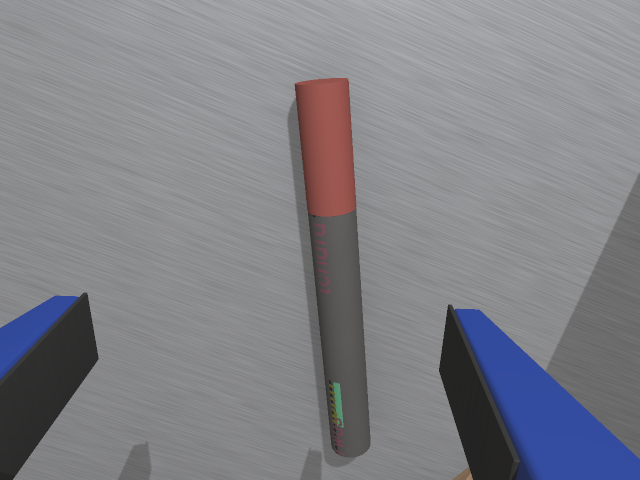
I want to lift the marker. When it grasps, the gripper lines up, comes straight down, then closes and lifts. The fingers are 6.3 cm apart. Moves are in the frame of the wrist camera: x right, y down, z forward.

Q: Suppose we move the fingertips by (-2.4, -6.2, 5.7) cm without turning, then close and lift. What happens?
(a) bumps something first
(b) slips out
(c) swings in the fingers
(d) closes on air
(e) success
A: a

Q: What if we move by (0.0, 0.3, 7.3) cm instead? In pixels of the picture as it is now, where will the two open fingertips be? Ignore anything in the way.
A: (194, 296) and (388, 303)

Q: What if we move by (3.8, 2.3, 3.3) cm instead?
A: (309, 395) and (567, 404)
